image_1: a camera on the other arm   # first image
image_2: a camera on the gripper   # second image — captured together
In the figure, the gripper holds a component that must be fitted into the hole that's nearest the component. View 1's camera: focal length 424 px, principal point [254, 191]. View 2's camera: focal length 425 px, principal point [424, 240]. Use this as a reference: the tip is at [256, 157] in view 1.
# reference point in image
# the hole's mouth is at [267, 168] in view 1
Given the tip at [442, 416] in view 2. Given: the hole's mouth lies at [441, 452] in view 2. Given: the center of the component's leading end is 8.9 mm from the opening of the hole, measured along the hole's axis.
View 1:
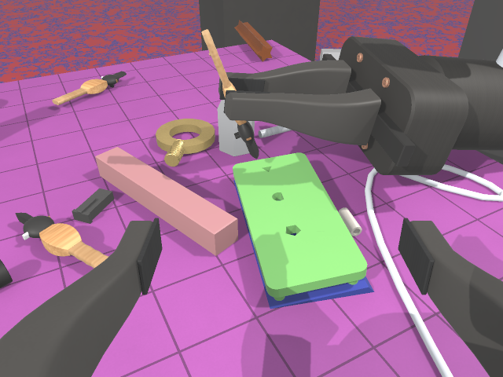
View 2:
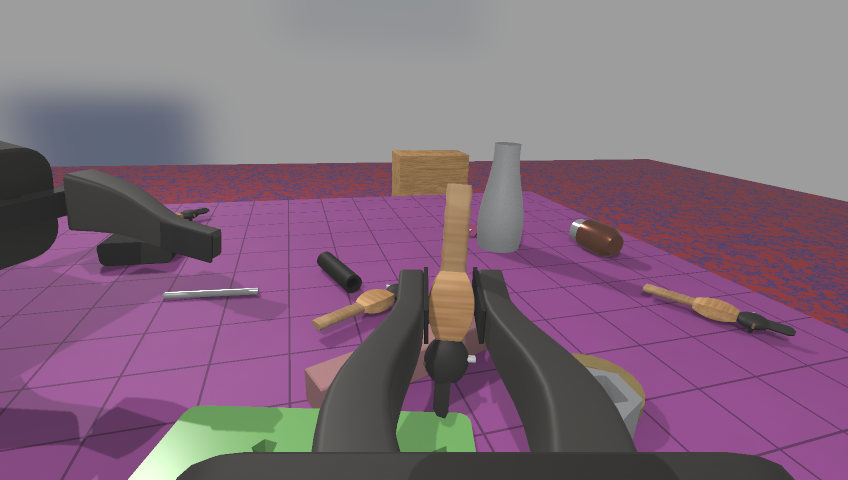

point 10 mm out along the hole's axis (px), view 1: [266, 154]
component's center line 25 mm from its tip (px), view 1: [241, 121]
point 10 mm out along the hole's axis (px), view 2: [442, 425]
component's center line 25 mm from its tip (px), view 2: [448, 339]
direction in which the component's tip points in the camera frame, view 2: [-0.08, 1.00, 0.01]
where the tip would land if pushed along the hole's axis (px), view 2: [440, 439]
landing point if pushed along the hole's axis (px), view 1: [257, 170]
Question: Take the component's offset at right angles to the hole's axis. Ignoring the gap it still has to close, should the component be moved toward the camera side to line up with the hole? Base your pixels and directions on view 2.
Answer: Yes
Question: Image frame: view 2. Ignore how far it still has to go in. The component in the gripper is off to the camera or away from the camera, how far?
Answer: Away from the camera, 5.7 mm.
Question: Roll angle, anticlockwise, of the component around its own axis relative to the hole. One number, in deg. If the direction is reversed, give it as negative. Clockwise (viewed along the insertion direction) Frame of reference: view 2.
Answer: 0
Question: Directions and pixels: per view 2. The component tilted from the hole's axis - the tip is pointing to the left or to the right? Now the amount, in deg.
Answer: 1° left
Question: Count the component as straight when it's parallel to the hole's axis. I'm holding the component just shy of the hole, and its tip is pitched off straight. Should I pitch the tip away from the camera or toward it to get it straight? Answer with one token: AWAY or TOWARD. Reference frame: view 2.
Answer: AWAY
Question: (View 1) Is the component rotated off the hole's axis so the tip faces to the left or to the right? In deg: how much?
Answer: 14° right
